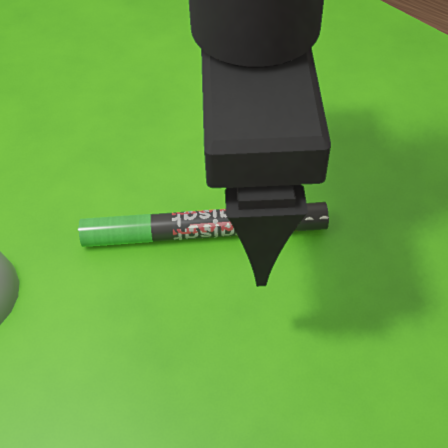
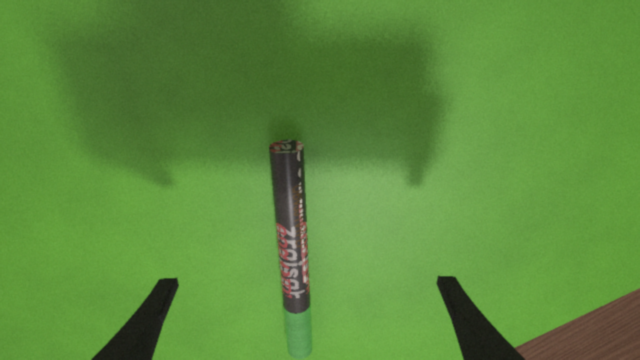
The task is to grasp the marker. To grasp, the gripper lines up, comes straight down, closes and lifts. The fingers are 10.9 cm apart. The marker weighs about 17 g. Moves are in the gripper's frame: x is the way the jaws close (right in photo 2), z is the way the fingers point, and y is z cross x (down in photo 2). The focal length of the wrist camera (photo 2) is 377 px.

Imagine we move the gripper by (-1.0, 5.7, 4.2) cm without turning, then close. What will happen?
It's held firmly, and lifts cleanly.

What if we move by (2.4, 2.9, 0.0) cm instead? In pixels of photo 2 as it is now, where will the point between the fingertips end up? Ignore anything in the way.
(361, 327)

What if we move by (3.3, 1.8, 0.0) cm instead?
(382, 309)

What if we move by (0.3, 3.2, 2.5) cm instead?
(315, 291)

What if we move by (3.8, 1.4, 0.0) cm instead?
(395, 303)
